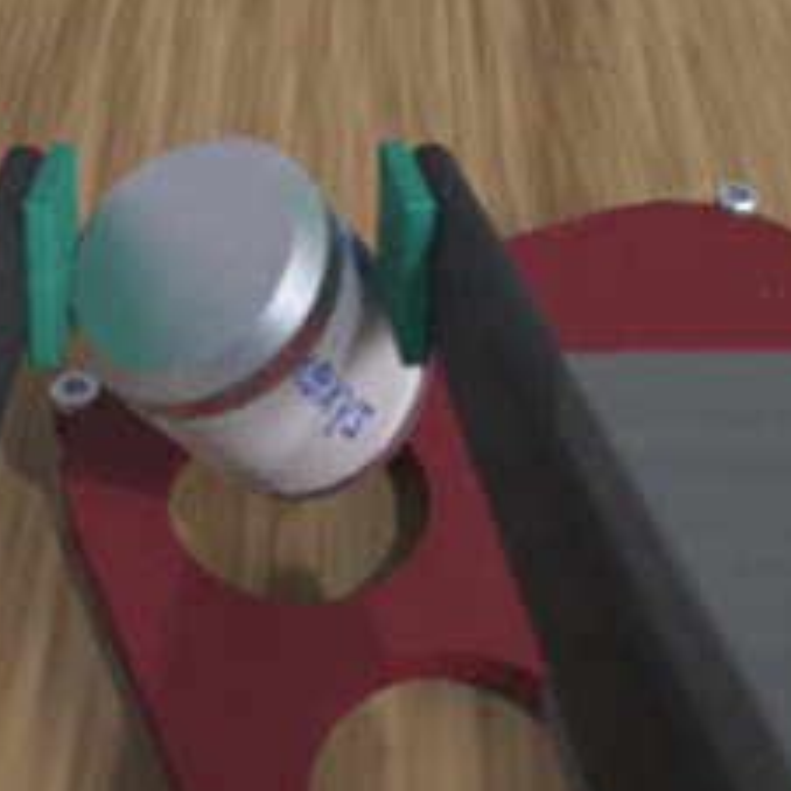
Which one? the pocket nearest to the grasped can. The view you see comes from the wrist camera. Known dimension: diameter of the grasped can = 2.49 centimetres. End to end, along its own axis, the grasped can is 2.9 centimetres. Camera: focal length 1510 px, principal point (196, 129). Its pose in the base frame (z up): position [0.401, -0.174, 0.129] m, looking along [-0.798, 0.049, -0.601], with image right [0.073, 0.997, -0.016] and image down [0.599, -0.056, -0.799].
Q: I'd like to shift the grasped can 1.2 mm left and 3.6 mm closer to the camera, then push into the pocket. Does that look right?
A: No. Swing the grasped can's top 24 deg right and 21 deg farther from the camera, pivoting on its bottom. Then make that move, and guide it straight in.

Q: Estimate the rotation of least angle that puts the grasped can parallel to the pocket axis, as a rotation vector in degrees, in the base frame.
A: [-27, -16, 0]

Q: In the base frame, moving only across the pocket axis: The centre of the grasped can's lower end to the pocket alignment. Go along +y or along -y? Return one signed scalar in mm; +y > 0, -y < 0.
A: -1.8

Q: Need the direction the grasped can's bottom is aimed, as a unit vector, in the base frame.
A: [-0.27, 0.45, -0.85]

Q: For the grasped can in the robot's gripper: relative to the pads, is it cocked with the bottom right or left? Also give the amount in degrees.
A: Right, 25 deg

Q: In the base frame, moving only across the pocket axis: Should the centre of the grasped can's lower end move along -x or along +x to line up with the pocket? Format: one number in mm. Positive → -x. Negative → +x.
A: -3.3

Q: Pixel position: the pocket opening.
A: (298, 489)

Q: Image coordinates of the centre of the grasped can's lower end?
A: (314, 383)

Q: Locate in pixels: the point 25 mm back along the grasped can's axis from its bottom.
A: (202, 275)

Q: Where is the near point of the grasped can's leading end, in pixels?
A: (326, 484)

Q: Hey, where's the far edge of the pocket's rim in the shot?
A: (302, 392)

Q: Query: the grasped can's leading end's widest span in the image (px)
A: 213 px

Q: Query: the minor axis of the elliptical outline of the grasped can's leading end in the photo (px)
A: 183 px

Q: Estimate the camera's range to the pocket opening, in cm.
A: 15.7 cm

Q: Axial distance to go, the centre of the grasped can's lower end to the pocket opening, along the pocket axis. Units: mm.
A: 11.7 mm

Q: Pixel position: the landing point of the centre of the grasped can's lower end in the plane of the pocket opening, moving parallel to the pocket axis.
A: (311, 462)
